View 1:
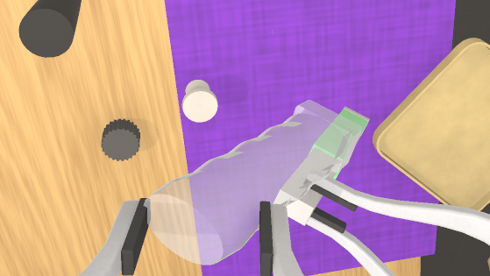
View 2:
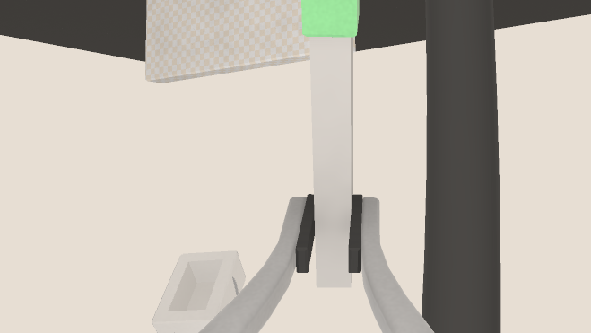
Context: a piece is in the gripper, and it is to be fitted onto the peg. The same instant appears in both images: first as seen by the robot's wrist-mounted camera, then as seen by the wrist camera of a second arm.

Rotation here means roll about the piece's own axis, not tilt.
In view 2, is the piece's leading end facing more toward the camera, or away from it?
toward
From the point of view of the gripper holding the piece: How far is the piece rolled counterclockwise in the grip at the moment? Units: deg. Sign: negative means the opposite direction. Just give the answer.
-17
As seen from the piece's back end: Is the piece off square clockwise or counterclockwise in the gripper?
clockwise
